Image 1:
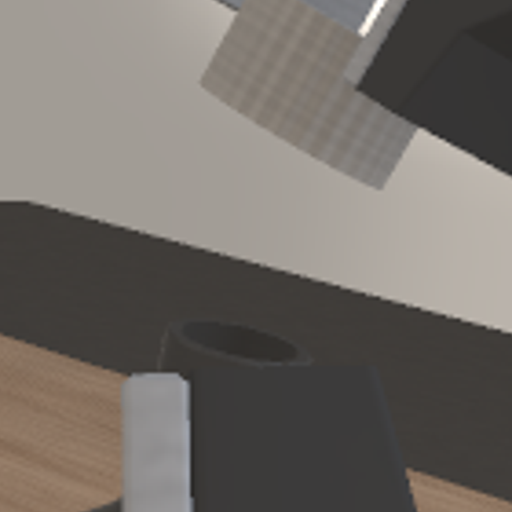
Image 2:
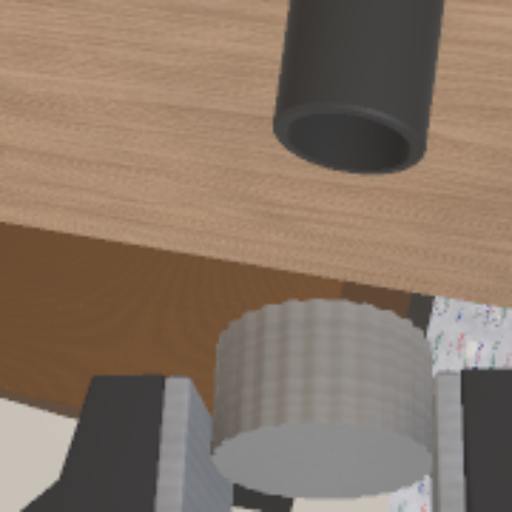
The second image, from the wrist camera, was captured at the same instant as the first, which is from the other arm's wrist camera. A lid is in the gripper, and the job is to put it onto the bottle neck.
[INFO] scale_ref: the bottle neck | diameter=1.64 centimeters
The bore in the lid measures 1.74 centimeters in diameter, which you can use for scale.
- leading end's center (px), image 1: (290, 136)
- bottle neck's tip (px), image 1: (239, 341)
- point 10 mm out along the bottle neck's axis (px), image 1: (260, 252)
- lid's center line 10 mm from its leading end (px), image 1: (339, 50)
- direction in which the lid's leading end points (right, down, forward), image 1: [-0.49, 0.82, 0.29]
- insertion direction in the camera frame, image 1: [-0.20, 0.90, 0.38]
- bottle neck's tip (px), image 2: (349, 143)
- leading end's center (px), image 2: (325, 354)
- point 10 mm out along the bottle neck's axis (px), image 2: (337, 235)
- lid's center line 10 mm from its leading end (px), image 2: (324, 443)
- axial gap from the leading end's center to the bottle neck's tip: 22.7 mm
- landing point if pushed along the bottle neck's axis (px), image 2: (353, 143)
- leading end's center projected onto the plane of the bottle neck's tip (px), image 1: (243, 342)

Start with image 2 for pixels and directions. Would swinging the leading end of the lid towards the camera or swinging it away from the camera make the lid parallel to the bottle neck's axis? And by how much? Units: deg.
towards, 17°

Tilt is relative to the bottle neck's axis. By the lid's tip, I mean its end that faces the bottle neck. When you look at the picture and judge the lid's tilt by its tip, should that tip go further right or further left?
The tip should go further right.

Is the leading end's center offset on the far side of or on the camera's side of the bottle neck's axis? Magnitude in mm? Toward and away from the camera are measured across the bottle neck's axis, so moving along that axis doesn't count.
camera's side, 0.2 mm

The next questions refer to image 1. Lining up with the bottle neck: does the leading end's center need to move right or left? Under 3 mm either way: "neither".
neither

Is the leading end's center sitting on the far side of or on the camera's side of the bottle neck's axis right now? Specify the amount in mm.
camera's side, 0.2 mm

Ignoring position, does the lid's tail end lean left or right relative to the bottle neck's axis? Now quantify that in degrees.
right, 17°

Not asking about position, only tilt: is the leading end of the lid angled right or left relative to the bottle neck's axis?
left
